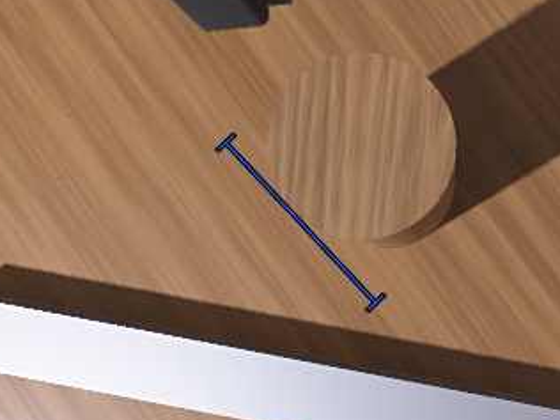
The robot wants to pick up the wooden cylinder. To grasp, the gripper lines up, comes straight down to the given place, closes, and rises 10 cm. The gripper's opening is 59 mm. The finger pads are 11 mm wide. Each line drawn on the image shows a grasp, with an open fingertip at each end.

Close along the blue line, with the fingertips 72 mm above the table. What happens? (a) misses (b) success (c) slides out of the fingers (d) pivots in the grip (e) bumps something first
c
